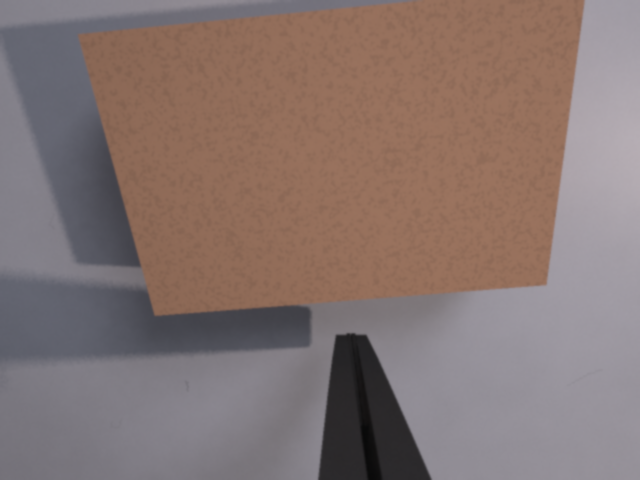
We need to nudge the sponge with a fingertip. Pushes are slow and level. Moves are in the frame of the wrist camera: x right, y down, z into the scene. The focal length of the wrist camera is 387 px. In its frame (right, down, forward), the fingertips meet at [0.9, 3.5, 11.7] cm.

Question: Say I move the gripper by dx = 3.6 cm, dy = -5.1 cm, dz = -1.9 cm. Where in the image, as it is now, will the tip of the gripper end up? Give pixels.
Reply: [498, 176]

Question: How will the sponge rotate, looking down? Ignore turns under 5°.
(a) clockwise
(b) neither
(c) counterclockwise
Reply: c
